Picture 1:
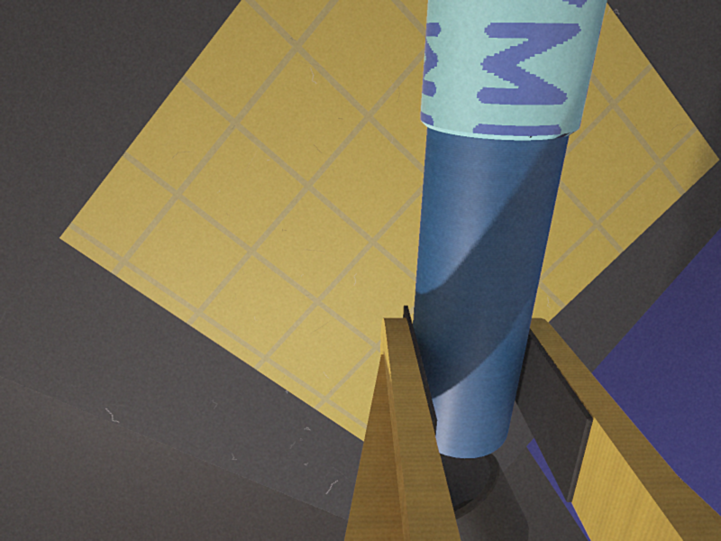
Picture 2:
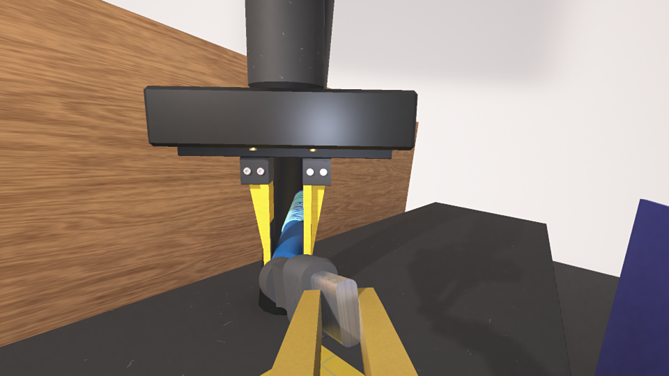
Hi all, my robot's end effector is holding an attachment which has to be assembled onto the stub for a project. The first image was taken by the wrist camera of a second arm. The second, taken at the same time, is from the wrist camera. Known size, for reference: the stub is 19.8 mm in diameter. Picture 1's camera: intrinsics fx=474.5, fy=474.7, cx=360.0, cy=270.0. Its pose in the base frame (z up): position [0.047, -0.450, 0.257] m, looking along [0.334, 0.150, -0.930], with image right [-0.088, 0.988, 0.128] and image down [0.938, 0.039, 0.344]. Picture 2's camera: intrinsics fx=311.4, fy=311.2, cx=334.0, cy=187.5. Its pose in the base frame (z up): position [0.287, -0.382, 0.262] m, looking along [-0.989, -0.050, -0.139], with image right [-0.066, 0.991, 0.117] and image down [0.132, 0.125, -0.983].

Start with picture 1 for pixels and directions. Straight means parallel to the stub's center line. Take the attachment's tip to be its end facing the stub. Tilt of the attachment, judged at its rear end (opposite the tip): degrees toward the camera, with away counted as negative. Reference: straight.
13°
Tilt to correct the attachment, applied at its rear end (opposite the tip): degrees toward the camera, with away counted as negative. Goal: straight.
-13°
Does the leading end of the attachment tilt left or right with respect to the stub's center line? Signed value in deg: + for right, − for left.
-32
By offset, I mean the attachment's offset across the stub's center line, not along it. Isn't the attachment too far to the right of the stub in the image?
No
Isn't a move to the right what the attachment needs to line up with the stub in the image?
Yes
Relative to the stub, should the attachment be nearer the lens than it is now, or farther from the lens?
Farther
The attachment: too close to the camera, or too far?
Too close
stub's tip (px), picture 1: [456, 417]
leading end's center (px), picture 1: [444, 482]
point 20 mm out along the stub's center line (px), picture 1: [446, 487]
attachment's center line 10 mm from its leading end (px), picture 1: [464, 522]
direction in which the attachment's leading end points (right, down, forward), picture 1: [-0.45, -0.89, -0.09]
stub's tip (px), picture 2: [285, 266]
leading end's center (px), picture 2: [279, 277]
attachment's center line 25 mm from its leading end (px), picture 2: [295, 285]
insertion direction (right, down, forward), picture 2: [-0.01, -0.25, 0.97]
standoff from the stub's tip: 16.1 mm
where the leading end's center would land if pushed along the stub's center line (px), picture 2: [283, 264]
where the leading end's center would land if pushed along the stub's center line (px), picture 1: [452, 424]
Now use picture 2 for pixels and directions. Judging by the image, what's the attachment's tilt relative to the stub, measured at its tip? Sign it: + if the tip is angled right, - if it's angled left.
-20°
